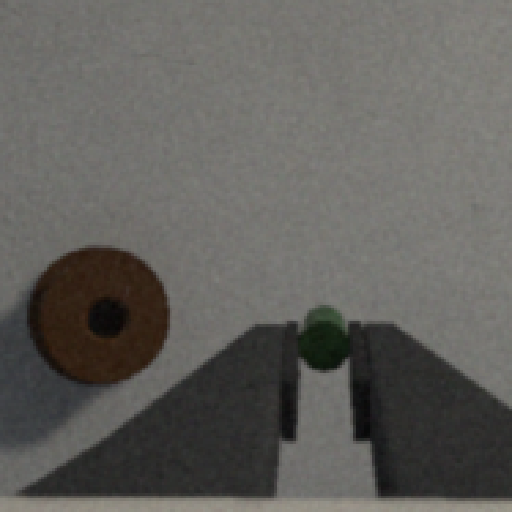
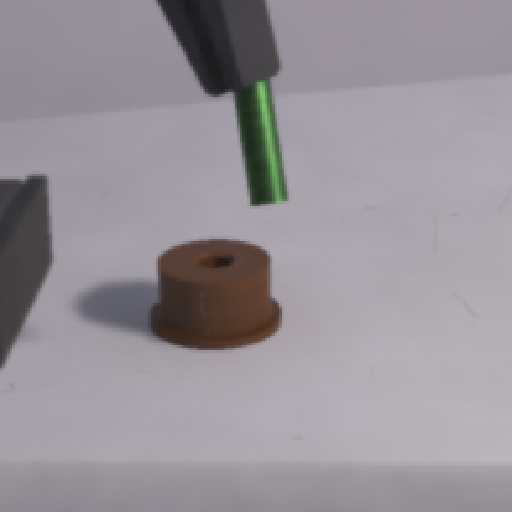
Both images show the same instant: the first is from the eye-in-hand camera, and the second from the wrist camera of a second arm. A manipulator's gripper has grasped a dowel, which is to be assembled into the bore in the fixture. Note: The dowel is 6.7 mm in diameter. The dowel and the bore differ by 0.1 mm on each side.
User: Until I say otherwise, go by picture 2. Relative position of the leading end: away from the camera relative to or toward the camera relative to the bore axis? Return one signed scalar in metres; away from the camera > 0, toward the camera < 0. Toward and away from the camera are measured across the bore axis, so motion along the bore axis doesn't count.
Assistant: -0.030
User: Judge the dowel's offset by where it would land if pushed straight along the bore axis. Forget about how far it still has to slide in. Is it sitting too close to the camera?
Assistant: Yes
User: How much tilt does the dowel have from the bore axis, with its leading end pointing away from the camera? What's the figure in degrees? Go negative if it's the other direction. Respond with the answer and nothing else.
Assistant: -19
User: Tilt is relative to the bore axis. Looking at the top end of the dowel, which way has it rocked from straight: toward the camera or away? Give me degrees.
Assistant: Away from the camera, 19°
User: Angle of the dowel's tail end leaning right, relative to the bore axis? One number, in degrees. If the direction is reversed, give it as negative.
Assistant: -7
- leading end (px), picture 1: (323, 326)
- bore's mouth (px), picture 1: (107, 319)
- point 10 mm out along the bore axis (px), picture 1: (114, 323)
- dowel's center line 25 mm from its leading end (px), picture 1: (324, 343)
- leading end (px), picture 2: (269, 203)
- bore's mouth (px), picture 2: (213, 260)
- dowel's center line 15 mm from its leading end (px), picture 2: (256, 116)
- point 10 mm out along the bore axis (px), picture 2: (212, 211)
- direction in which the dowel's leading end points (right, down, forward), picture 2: [0.15, 0.99, -0.04]
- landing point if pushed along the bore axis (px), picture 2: (272, 324)
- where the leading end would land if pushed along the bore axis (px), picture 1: (281, 317)
